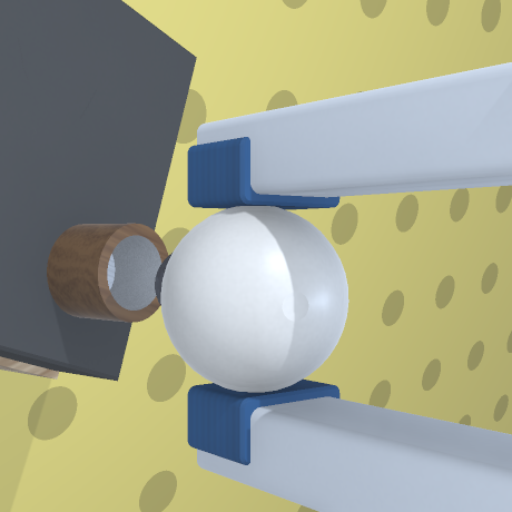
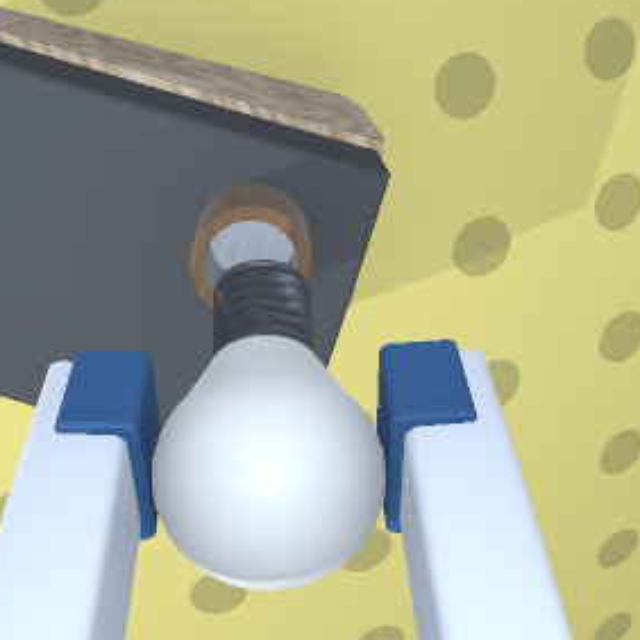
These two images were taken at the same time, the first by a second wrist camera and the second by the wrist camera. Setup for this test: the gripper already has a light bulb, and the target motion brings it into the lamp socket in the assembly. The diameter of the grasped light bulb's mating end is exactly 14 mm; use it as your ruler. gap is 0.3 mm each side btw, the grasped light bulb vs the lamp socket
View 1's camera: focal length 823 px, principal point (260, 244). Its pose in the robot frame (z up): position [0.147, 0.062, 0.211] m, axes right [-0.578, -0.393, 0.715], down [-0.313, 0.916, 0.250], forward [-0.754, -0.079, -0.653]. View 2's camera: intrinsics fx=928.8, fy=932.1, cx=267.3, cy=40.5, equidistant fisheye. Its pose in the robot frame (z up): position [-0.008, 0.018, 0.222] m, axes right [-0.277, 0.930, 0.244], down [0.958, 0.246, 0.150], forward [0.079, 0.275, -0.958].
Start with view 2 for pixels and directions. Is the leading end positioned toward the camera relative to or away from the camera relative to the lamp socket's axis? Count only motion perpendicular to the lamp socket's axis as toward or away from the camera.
toward
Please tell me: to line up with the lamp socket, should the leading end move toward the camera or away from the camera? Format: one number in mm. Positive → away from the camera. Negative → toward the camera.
0.9
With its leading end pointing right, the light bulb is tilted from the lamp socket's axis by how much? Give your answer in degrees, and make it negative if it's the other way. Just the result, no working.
-2.8
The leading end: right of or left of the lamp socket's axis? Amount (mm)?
1.6 mm right
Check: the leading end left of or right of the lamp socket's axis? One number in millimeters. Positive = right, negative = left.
1.6
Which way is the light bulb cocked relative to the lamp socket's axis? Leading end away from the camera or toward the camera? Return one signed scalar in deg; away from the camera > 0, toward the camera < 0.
-28.5
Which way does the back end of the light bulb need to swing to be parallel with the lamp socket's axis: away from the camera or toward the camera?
toward
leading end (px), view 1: (189, 284)
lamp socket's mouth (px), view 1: (135, 272)
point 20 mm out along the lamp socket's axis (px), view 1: (213, 276)
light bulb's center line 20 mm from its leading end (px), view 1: (228, 292)
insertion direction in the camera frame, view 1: [-0.79, -0.01, 0.61]
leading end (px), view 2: (261, 289)
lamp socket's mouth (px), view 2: (251, 265)
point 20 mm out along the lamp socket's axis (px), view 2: (248, 311)
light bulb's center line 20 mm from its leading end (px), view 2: (265, 404)
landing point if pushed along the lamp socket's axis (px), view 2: (261, 260)
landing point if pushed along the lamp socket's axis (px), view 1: (138, 281)
